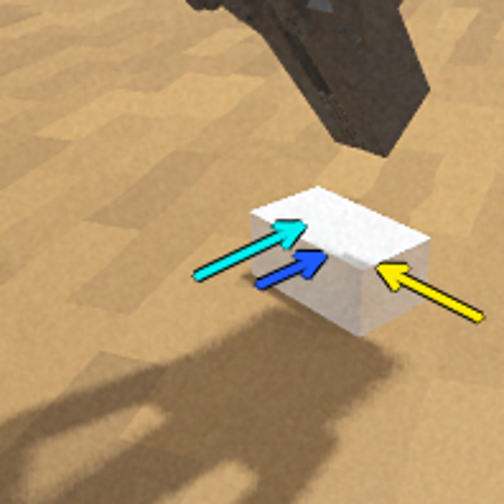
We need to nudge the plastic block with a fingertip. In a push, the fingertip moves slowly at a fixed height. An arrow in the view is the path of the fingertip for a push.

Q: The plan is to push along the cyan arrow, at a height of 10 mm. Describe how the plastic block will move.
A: It slides, and turns clockwise by about 45° (seen from above).
